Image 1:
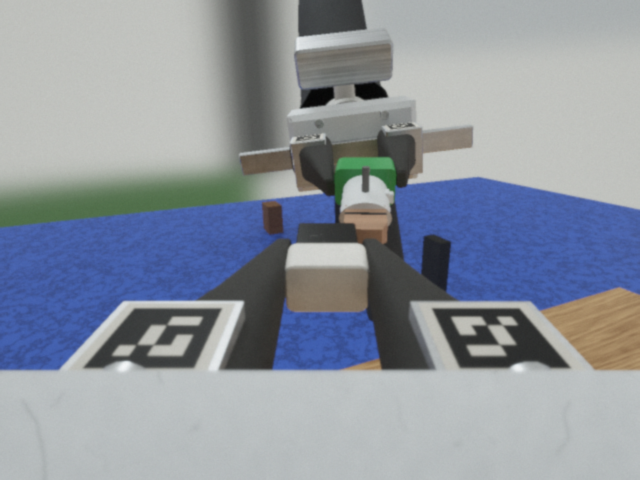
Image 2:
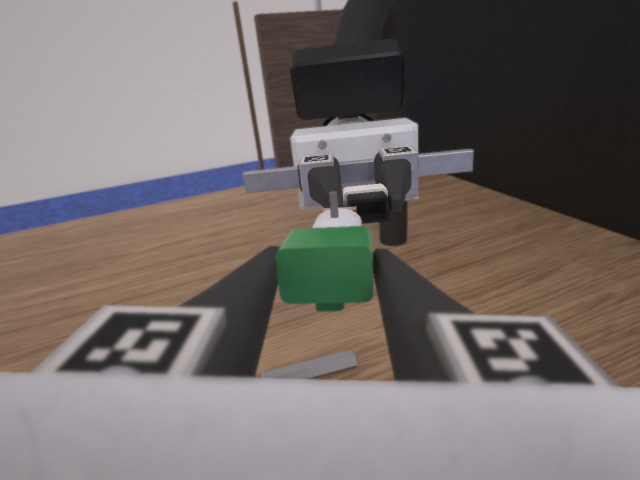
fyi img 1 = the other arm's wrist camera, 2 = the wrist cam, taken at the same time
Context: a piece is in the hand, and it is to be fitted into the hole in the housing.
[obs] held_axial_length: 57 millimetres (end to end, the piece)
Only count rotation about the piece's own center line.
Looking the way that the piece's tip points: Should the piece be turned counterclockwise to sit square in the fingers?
No

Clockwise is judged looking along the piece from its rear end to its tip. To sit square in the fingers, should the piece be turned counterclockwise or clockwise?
Clockwise

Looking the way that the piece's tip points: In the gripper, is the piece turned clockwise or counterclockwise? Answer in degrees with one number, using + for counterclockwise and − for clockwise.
5.5

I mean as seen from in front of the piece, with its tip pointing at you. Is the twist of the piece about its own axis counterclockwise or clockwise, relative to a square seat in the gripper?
Clockwise
